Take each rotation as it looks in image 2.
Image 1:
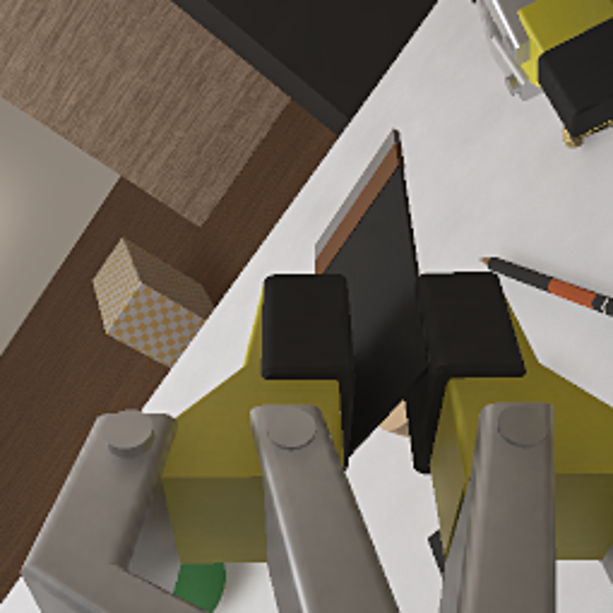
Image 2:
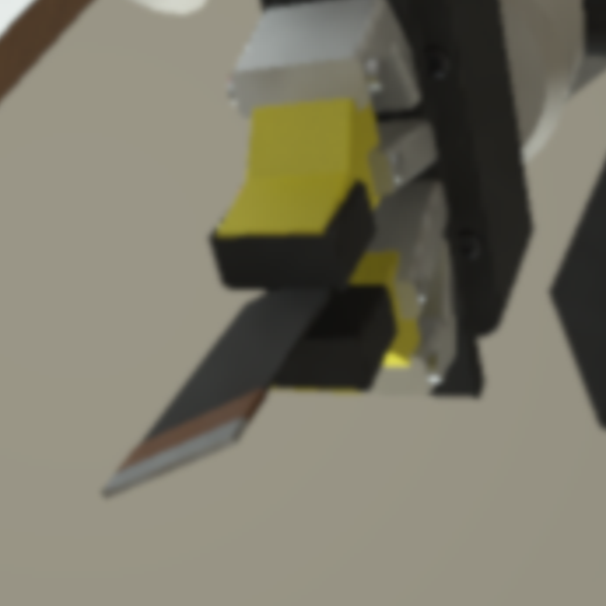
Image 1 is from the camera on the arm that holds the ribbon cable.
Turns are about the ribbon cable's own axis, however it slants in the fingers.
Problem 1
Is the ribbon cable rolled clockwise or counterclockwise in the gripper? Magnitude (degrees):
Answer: 27° counterclockwise
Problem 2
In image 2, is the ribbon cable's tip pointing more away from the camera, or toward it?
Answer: toward
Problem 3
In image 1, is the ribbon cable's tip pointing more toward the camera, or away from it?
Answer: away
